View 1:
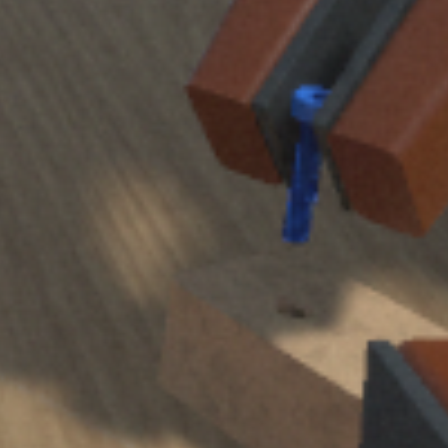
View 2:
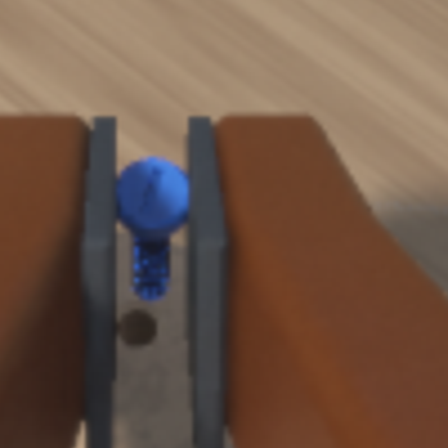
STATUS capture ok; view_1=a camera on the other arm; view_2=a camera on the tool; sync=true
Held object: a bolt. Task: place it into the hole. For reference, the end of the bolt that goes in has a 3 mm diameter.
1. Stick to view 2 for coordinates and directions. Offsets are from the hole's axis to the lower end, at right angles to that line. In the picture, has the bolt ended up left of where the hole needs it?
No
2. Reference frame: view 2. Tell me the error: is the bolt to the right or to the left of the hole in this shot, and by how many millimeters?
To the right, 1.1 millimeters
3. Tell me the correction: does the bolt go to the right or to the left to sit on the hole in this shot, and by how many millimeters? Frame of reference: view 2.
To the left, 1.1 millimeters
